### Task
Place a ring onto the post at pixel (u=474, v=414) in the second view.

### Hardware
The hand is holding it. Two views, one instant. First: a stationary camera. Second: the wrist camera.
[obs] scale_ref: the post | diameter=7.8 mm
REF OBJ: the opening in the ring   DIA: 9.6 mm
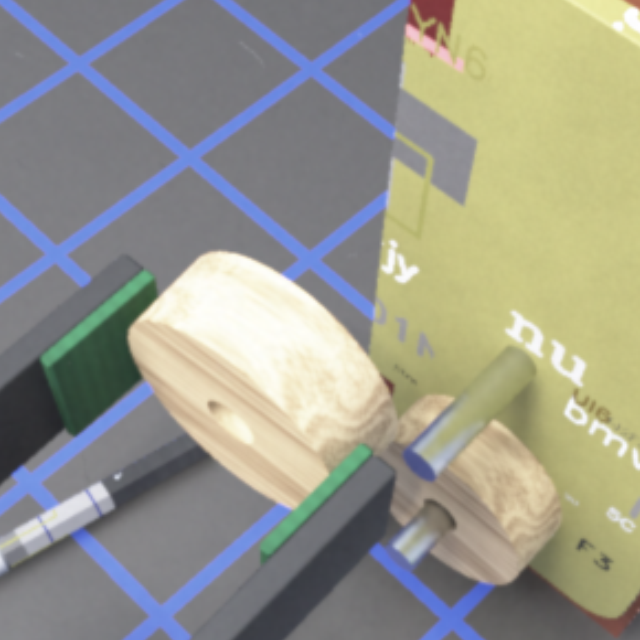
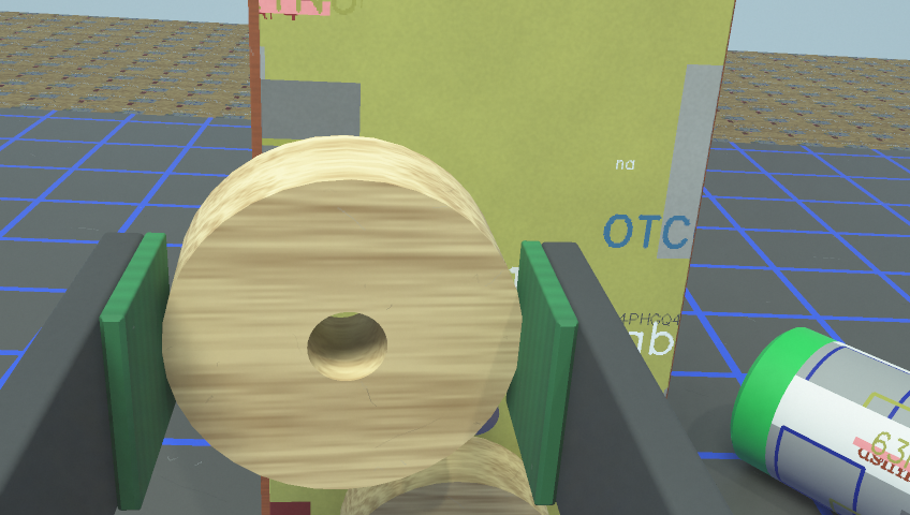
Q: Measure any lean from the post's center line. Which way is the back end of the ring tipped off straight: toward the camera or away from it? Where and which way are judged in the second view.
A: The back end is tipped away from the camera.
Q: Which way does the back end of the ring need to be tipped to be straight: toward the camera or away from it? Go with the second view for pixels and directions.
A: The back end needs to be tipped toward the camera.
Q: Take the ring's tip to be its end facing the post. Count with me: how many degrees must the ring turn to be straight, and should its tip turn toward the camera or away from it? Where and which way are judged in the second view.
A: 2.7 degrees, away from the camera.
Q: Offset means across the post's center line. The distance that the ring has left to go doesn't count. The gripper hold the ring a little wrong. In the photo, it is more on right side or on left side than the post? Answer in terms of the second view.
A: Left side
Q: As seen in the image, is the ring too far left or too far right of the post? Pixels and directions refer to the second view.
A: Too far left
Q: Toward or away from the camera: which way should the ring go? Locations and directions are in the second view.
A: Away from the camera
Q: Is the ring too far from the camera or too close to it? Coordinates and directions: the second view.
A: Too close to the camera, by 30 mm.
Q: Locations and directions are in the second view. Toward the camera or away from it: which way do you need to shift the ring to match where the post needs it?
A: Away
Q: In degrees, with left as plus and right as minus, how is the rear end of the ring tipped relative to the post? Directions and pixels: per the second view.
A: -3.0°
